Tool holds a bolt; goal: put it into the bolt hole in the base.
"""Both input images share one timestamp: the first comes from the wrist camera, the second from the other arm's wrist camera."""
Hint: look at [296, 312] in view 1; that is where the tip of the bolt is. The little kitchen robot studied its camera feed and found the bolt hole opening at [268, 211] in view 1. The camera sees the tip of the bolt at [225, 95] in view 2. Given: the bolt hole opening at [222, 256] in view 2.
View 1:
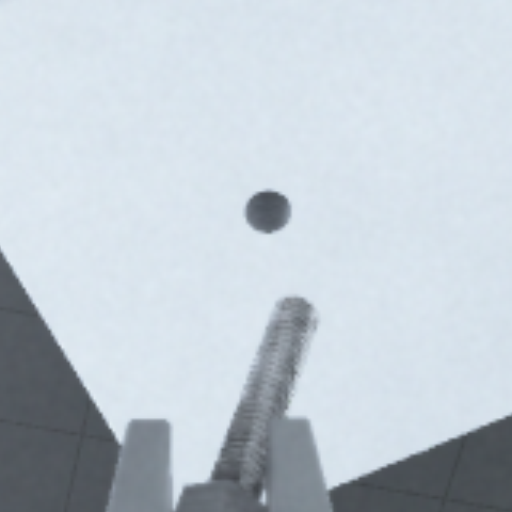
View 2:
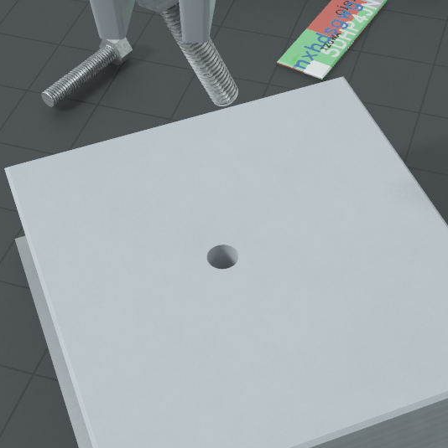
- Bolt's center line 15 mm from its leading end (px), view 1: [265, 401]
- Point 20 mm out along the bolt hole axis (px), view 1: [274, 276]
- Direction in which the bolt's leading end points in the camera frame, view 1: [0.29, -0.47, 0.84]
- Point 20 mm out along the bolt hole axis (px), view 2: [218, 198]
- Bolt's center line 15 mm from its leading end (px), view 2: [198, 47]
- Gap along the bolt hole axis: 4.3 cm
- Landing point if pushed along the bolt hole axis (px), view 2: [232, 231]
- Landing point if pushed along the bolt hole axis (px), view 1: [278, 166]
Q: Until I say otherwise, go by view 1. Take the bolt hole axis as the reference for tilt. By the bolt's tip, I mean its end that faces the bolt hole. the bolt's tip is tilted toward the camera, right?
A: yes
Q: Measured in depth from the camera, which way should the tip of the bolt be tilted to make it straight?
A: Away from the camera
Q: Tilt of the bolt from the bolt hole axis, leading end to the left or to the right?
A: Right
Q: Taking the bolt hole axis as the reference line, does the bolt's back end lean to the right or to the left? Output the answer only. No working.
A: Left
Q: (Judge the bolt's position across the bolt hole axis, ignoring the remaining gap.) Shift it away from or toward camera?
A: Away
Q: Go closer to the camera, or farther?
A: Farther.
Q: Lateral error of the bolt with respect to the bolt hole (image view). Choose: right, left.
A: Right
